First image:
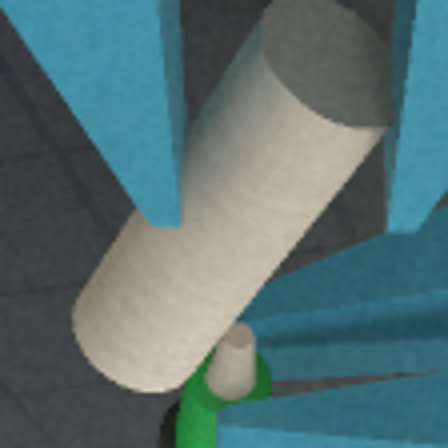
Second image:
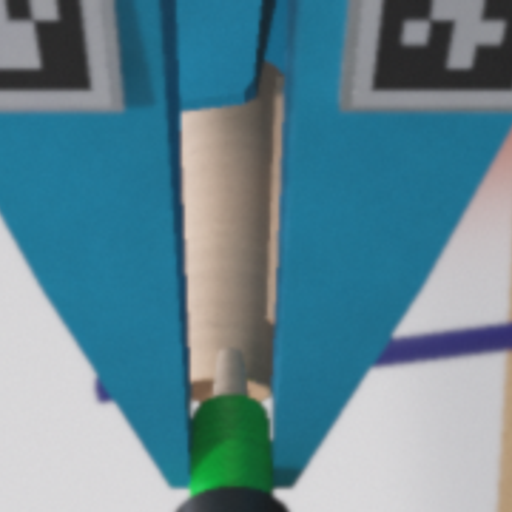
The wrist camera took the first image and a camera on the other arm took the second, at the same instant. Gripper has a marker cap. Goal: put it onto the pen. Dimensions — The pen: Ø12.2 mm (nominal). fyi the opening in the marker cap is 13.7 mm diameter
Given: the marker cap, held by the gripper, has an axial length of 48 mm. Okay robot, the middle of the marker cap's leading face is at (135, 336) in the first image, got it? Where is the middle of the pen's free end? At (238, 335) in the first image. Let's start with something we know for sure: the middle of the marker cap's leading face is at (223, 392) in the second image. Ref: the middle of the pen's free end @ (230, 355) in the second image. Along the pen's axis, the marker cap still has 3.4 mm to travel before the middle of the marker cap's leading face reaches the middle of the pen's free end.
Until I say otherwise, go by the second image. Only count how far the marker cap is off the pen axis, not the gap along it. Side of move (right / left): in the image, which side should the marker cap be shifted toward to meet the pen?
Right

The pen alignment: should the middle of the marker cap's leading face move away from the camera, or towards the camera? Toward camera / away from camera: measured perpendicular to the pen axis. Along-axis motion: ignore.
Towards

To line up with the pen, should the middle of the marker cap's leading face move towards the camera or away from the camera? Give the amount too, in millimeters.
12.8 mm towards

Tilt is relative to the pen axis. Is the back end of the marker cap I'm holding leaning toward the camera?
Yes.

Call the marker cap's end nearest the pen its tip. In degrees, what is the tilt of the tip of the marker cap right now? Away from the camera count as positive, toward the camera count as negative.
+22°

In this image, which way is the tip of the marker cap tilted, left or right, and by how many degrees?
Left, 3 degrees

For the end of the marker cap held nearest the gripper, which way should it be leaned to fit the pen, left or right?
left
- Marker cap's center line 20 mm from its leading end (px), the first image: (208, 235)
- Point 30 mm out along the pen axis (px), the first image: (265, 186)
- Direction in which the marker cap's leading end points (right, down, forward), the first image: [-0.47, 0.40, 0.79]
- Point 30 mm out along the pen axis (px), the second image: (228, 196)
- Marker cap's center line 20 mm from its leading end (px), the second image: (227, 263)
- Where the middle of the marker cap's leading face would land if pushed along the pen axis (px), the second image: (223, 410)
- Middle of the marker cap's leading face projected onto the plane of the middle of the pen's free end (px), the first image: (134, 350)

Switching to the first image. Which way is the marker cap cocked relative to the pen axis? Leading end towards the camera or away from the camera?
Towards
